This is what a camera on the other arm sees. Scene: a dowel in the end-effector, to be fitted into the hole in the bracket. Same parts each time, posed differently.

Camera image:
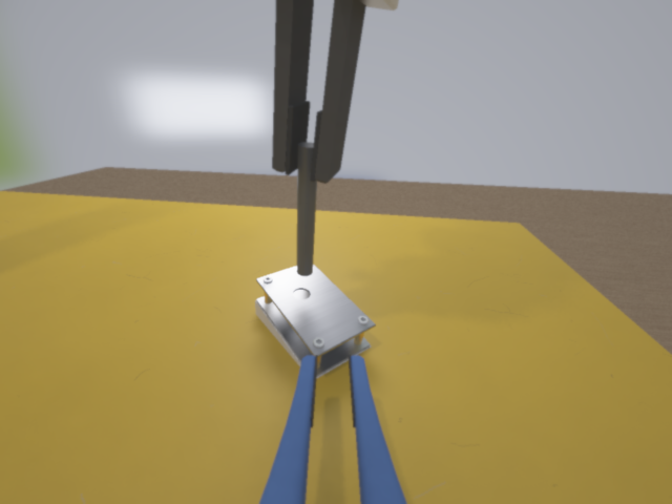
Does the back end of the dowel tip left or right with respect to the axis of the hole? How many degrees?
Left, 2.5°

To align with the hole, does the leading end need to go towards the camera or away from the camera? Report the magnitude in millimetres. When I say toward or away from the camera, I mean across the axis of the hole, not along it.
Towards, 2.0 mm

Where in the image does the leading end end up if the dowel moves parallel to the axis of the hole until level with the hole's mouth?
[302, 291]

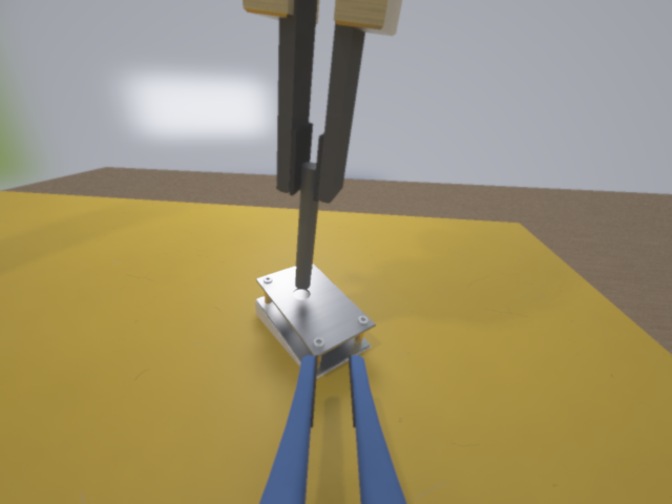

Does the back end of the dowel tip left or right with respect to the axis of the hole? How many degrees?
0.0°

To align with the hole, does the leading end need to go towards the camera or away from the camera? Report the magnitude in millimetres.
0.0 mm

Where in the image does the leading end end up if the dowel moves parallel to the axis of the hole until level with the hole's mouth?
[301, 293]

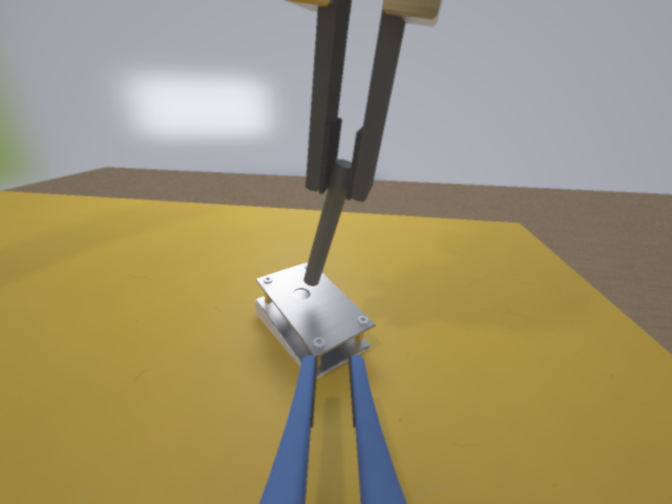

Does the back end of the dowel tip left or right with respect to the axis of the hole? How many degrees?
Right, 7.9°

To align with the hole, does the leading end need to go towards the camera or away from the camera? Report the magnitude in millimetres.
Away, 1.6 mm

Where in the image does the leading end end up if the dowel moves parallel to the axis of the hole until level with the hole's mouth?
[309, 296]

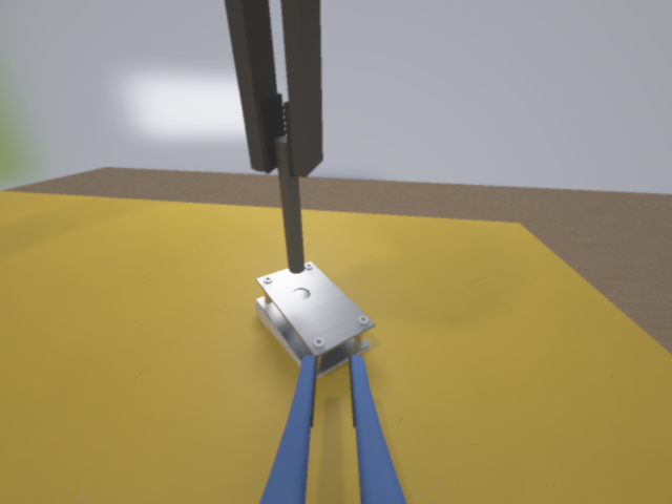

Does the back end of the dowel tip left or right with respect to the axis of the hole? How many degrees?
Left, 6.8°

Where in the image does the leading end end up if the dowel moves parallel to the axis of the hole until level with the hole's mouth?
[295, 293]

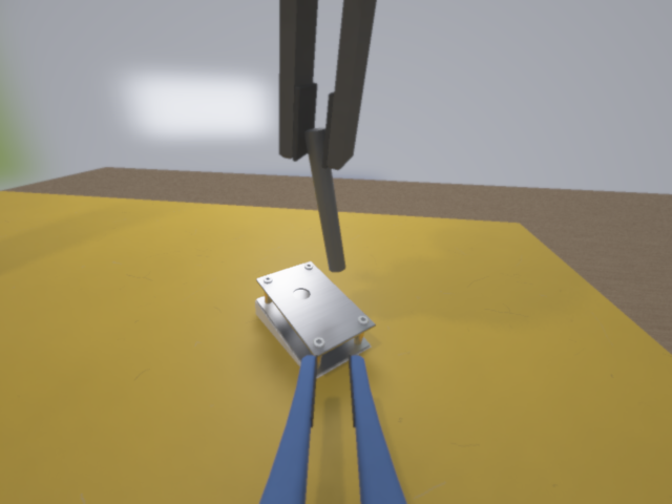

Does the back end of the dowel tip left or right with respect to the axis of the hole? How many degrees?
Left, 15.4°

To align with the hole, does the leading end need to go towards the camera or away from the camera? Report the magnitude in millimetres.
Away, 3.7 mm

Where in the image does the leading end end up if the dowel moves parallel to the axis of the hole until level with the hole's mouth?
[332, 301]

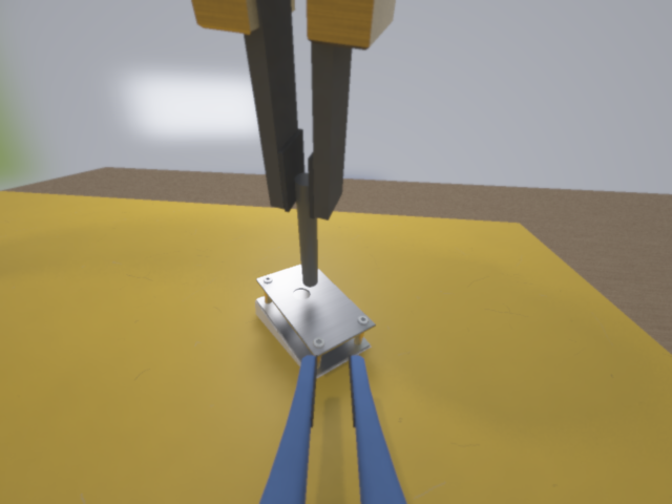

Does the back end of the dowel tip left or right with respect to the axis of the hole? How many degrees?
Left, 5.0°

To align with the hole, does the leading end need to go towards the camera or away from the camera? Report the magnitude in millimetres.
Towards, 2.2 mm

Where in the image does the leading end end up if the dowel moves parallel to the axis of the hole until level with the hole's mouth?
[309, 291]

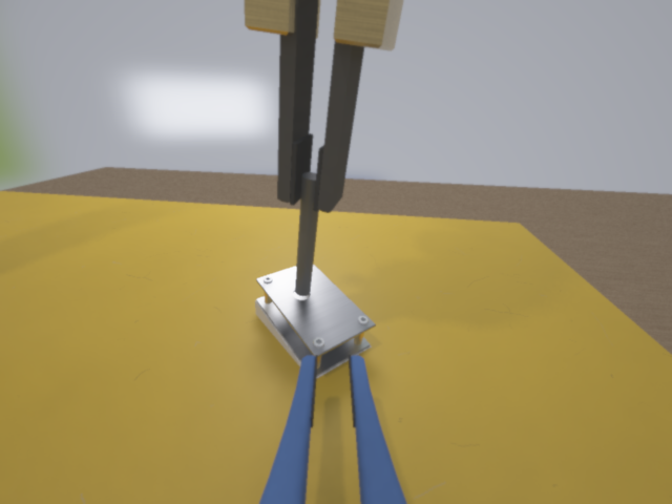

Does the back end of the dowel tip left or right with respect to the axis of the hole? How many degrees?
Right, 0.1°

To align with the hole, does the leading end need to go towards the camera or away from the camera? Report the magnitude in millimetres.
Away, 0.2 mm

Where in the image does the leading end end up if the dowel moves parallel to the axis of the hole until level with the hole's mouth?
[302, 293]

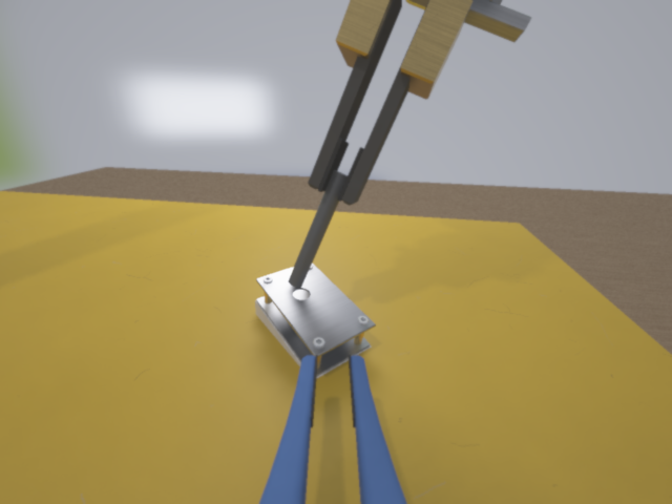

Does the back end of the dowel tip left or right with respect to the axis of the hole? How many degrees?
Right, 17.3°

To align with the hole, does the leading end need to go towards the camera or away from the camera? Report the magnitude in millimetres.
Towards, 6.4 mm

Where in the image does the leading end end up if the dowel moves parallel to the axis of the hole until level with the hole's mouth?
[294, 286]
